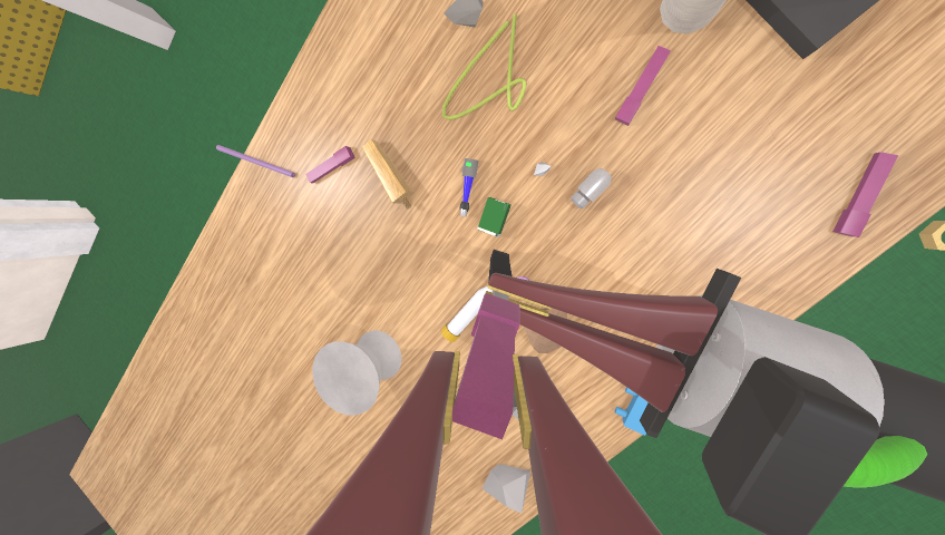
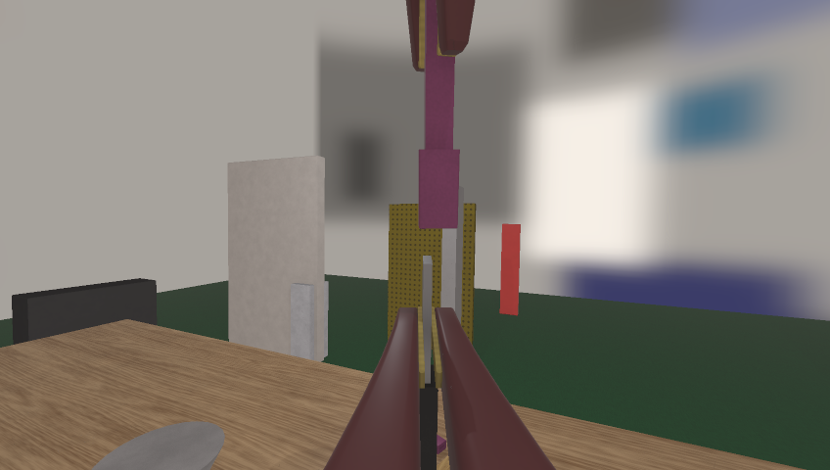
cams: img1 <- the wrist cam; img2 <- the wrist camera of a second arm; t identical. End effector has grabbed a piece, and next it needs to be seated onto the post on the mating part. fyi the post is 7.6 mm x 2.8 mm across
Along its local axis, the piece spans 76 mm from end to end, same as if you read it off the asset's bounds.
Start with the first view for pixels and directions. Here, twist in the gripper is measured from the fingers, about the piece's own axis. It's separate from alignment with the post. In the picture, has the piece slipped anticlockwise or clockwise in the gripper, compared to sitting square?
clockwise

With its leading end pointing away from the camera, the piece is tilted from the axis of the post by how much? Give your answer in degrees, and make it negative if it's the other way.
1

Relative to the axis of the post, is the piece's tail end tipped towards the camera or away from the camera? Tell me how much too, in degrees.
1 degree towards

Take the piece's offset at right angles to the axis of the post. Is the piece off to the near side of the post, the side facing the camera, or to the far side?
near

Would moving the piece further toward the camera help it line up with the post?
No

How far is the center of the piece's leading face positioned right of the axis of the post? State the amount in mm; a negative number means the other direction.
-1
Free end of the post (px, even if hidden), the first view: (501, 309)
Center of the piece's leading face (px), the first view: (498, 310)
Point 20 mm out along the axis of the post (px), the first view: (501, 325)
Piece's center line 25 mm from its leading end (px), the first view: (494, 332)
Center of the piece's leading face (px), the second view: (436, 224)
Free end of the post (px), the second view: (427, 259)
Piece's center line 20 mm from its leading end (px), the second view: (437, 158)
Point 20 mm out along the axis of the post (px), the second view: (428, 196)
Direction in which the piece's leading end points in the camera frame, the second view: [0.00, 0.98, 0.21]
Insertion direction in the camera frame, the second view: [0.00, 0.96, 0.27]
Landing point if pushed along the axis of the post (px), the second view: (435, 256)
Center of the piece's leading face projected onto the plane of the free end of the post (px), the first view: (498, 302)
